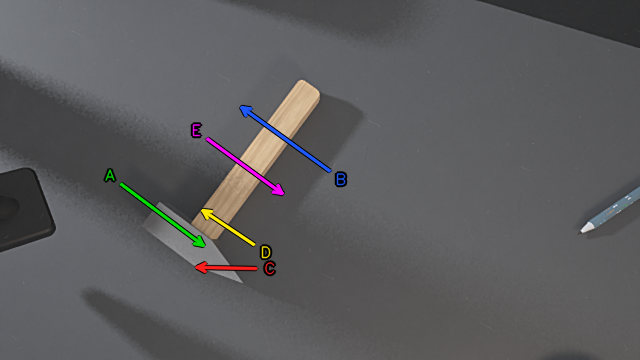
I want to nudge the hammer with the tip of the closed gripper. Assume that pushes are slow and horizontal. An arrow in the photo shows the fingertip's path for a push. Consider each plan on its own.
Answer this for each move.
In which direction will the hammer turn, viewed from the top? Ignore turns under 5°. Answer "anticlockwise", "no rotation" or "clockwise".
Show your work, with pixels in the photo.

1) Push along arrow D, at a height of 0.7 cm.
Center of mass: (198, 232)
Path: (253, 244) to (202, 210)
Looking along the push, its line passes 1.9 cm right of the center of mass.
Pushing on the right turns it counterclockwise.
Answer: anticlockwise

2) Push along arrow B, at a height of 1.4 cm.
Center of mass: (198, 232)
Path: (329, 170) to (241, 107)
Looking along the push, its line passes 11.7 cm right of the center of mass.
Pushing on the right turns it counterclockwise.
Answer: anticlockwise

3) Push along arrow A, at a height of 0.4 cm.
Center of mass: (198, 232)
Path: (121, 184) to (203, 245)
Looking along the push, its line passes 0.8 cm right of the center of mass.
Pushing on the right turns it counterclockwise.
Answer: anticlockwise
